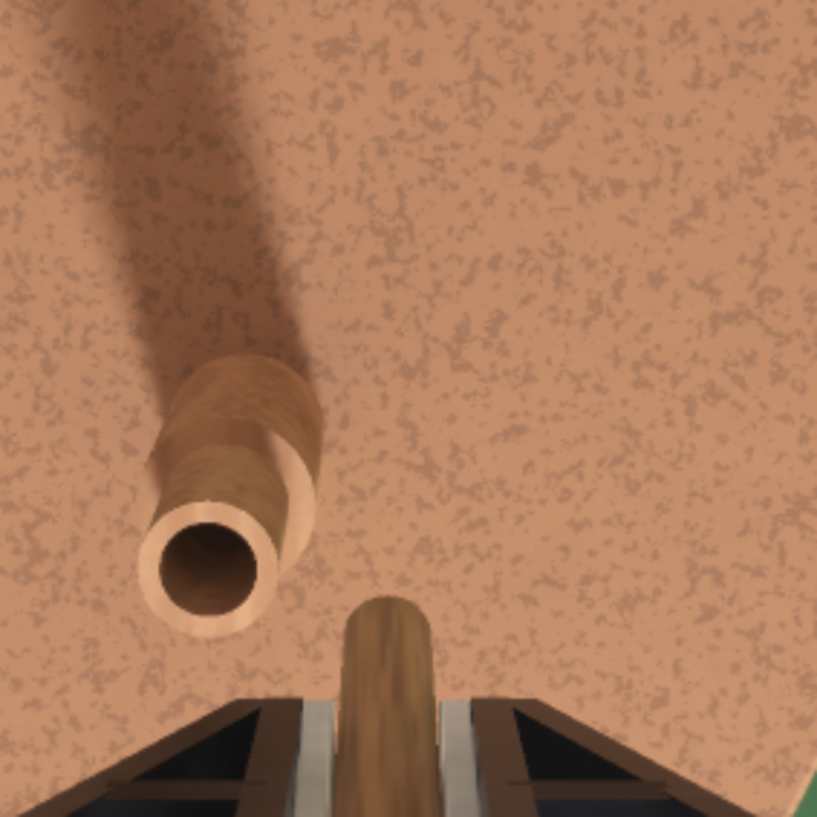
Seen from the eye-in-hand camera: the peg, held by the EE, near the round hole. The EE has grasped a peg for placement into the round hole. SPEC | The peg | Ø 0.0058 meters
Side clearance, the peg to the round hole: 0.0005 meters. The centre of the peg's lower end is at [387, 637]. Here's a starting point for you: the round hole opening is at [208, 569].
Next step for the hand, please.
Shift the peg 12.5 mm to the left and 0.5 mm nearer to the camera. Then push it straight in.
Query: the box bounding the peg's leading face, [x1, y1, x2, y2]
[343, 595, 431, 679]
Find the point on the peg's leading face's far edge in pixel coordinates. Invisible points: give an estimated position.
[381, 679]
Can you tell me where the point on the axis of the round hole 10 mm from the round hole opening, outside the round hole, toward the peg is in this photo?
[195, 614]
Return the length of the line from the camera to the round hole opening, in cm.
15.5 cm
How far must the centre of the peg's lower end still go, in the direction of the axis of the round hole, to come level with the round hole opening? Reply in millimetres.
8.2 mm
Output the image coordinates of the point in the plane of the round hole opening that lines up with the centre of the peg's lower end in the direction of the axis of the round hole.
[387, 600]
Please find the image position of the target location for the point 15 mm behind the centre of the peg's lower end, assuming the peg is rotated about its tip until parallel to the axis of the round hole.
[387, 718]
